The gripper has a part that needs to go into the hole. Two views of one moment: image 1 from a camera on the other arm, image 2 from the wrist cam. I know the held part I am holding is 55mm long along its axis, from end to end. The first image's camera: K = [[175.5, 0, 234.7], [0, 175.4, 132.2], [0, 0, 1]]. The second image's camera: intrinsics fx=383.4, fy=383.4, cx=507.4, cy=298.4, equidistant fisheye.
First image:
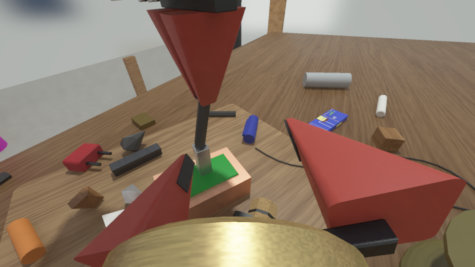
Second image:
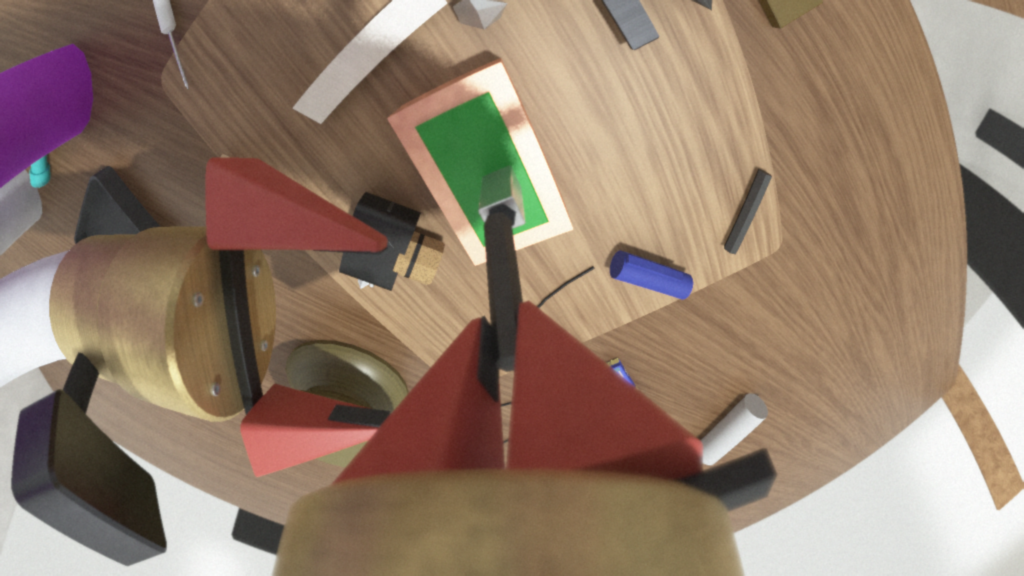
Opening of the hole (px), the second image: [502, 217]
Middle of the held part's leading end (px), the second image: [497, 222]
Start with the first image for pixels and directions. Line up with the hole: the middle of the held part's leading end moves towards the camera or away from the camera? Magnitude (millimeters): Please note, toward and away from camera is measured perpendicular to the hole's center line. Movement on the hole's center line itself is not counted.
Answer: Away, 1.7 mm
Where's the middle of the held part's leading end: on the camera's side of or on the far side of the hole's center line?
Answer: Camera's side
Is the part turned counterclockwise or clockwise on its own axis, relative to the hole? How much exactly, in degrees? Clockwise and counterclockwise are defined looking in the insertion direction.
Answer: Clockwise, 12°
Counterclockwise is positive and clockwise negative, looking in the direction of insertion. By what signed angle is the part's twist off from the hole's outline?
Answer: -12°
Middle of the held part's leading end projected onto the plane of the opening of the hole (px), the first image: [200, 147]
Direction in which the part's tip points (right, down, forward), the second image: [-0.09, -0.80, 0.60]
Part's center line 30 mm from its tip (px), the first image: [202, 113]
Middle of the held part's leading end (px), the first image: [199, 143]
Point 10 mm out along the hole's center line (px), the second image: [502, 231]
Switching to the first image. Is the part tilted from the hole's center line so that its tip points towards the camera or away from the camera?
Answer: Towards
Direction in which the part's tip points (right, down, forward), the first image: [-0.19, 0.83, 0.52]
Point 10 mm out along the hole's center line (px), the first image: [198, 137]
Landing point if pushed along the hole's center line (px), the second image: [497, 217]
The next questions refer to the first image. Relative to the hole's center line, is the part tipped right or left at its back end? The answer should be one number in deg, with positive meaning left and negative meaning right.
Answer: -13
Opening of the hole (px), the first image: [200, 146]
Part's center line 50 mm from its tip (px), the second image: [510, 346]
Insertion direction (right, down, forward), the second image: [-0.02, -0.65, 0.76]
